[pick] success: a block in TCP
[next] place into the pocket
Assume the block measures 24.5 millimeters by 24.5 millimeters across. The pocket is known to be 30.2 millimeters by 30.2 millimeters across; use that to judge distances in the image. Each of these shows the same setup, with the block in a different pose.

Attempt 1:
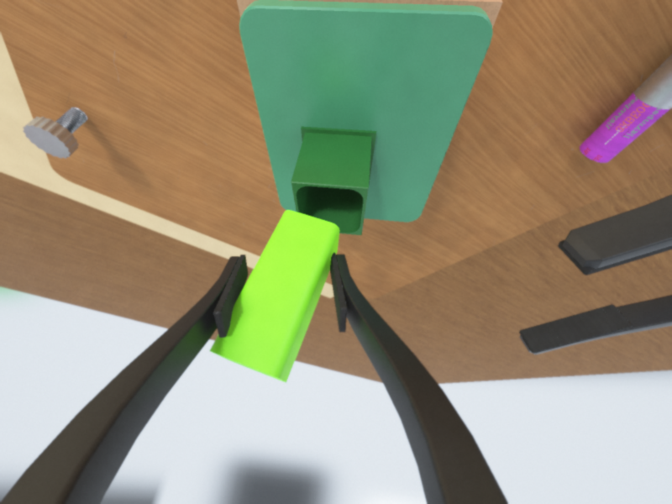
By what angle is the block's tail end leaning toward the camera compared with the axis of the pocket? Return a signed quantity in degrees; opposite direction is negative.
-5
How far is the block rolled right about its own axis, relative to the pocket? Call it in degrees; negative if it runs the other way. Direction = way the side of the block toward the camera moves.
3
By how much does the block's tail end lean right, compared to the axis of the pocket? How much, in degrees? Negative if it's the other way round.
-12
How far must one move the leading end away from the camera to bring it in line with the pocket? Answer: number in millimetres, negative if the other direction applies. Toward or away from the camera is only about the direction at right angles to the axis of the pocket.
0.0
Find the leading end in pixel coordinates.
(312, 233)
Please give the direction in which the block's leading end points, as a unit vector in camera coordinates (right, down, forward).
[0.33, -0.82, 0.46]
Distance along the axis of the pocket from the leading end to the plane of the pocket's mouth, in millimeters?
14.3 mm

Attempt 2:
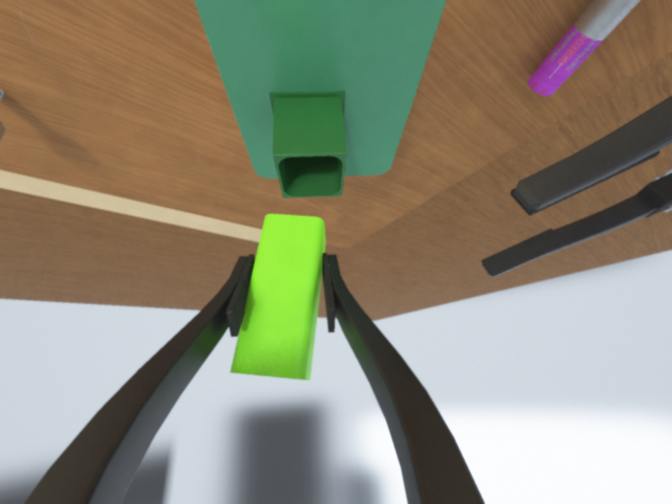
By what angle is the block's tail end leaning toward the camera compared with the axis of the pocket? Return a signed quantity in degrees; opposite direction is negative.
2
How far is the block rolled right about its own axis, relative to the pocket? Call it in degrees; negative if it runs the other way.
-2
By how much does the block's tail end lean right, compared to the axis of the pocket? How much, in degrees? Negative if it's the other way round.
-9
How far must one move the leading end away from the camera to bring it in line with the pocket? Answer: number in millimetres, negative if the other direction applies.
4.1
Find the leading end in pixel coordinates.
(297, 230)
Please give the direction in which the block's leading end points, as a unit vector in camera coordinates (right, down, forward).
[0.09, -0.90, 0.42]
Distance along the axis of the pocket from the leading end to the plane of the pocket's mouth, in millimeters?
31.5 mm

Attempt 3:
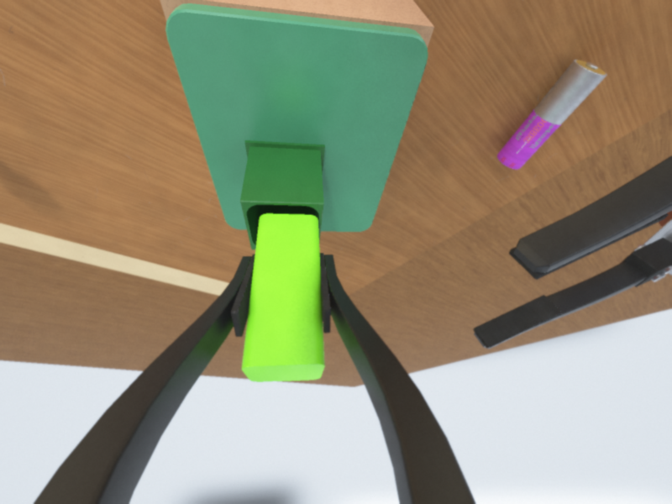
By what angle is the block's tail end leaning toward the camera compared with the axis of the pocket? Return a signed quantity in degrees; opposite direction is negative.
0
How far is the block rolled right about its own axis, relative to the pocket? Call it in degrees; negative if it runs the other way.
0
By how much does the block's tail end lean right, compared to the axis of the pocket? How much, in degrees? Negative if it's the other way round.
0
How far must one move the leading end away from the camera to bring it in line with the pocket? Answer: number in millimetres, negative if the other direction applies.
-0.5
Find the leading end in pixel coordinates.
(289, 233)
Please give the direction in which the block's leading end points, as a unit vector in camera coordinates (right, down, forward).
[-0.06, -0.83, 0.56]
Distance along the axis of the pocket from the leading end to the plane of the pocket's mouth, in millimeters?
1.6 mm

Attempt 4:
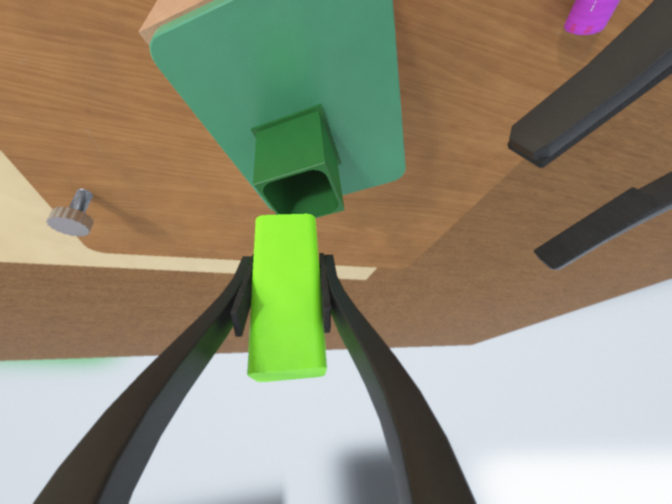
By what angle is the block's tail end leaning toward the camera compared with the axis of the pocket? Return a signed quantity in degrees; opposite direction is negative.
0
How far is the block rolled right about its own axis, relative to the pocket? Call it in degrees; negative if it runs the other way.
20
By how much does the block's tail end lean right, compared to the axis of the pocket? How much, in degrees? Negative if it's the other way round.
0
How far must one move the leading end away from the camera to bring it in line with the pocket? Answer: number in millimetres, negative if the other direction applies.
-2.2
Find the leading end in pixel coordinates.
(287, 232)
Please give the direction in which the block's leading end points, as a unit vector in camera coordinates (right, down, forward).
[-0.09, -0.86, 0.50]
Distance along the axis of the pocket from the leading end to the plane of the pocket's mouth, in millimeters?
17.4 mm

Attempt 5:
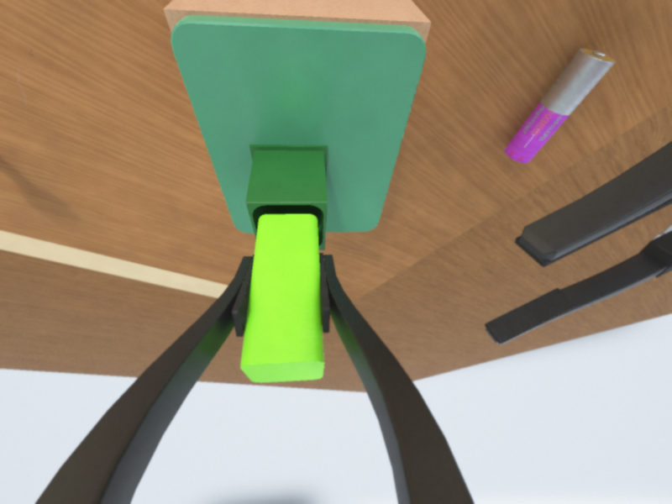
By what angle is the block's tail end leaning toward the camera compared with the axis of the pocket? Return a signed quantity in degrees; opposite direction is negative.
0
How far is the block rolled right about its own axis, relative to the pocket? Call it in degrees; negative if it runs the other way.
0
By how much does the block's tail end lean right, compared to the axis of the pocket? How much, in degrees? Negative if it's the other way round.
0
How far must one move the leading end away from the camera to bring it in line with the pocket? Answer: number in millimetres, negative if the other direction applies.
0.0
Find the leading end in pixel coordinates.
(289, 233)
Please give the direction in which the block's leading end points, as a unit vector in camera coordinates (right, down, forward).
[-0.06, -0.81, 0.58]
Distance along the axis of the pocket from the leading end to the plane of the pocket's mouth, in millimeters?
2.5 mm

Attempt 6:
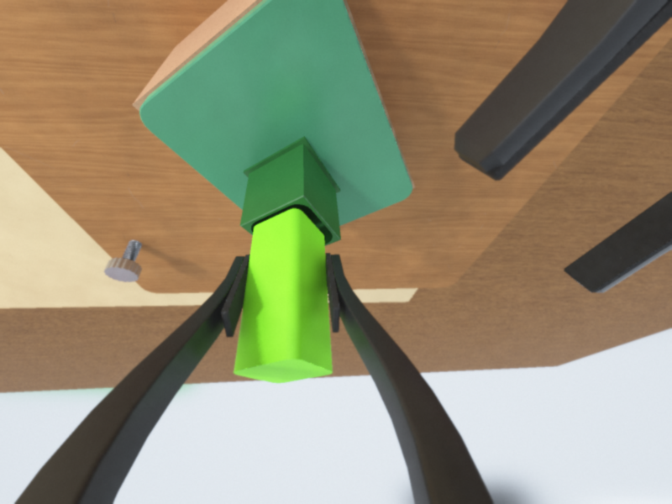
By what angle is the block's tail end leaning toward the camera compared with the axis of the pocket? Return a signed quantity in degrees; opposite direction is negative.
0
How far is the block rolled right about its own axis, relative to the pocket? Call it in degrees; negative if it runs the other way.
0
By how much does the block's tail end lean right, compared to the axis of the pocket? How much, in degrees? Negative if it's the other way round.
0
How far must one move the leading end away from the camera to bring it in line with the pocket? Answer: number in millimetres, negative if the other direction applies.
1.7
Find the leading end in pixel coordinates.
(290, 233)
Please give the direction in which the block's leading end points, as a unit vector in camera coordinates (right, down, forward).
[-0.06, -0.81, 0.58]
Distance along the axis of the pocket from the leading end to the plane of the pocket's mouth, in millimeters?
1.5 mm

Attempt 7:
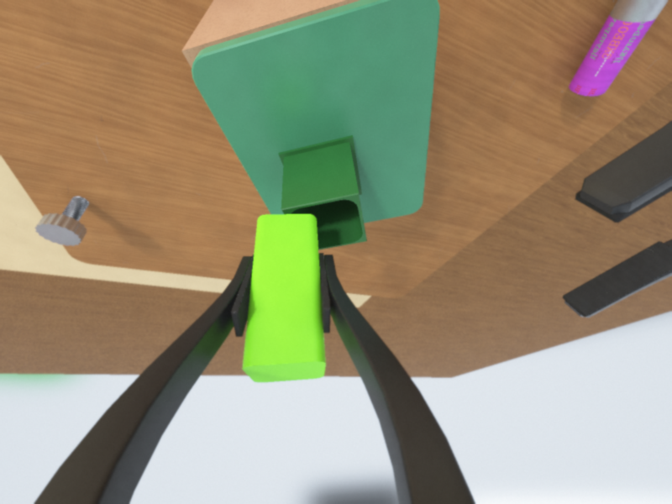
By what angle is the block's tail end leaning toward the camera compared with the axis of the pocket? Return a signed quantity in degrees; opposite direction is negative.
0
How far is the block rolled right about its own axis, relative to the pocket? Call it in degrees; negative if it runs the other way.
15
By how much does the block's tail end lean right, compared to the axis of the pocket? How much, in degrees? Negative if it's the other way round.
1
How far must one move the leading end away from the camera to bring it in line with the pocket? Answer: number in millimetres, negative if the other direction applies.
0.1
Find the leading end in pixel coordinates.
(288, 233)
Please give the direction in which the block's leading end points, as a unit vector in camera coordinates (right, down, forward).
[-0.08, -0.82, 0.57]
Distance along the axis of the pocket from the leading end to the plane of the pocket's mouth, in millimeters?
3.4 mm

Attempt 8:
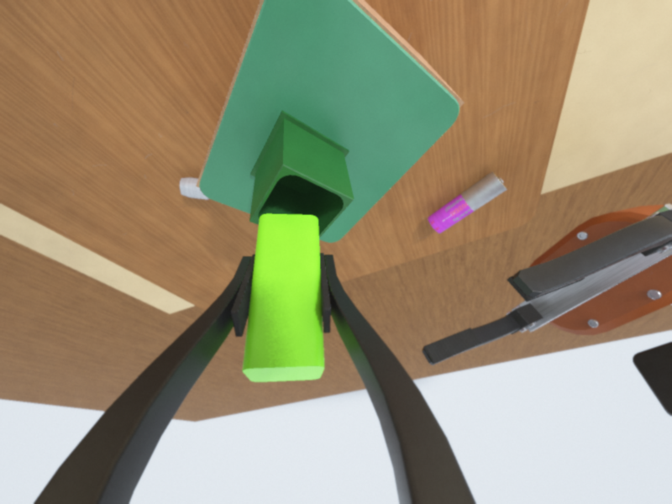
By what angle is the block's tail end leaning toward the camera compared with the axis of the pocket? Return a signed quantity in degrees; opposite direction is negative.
-6
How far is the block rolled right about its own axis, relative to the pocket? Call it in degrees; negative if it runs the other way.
-28
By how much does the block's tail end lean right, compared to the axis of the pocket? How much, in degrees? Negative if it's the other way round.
-2
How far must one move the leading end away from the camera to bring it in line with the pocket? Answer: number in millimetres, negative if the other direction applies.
-9.6
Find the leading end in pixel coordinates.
(289, 232)
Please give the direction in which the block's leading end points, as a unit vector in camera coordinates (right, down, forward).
[-0.06, -0.84, 0.54]
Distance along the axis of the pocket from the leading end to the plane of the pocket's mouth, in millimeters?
3.6 mm
